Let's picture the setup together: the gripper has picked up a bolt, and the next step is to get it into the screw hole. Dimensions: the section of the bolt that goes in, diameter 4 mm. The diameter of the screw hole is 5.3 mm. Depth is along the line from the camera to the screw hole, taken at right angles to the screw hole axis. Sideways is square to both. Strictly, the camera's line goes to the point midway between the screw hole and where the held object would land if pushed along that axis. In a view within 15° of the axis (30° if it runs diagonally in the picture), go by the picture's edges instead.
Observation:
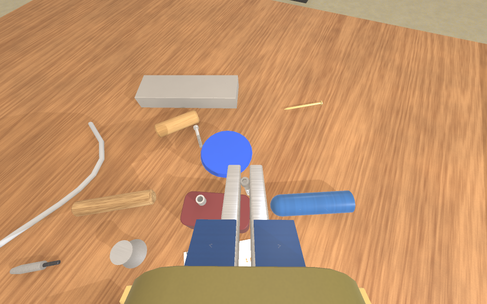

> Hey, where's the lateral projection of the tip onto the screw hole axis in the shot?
(195, 193)
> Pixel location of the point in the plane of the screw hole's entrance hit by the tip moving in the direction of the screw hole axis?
(249, 198)
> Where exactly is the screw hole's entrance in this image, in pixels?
(200, 199)
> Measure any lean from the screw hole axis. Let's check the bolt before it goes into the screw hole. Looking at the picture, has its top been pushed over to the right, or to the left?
Left
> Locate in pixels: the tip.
(249, 193)
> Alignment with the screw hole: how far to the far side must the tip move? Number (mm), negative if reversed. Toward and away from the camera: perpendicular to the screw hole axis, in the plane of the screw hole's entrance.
19.4
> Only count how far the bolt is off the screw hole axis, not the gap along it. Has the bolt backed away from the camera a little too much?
No
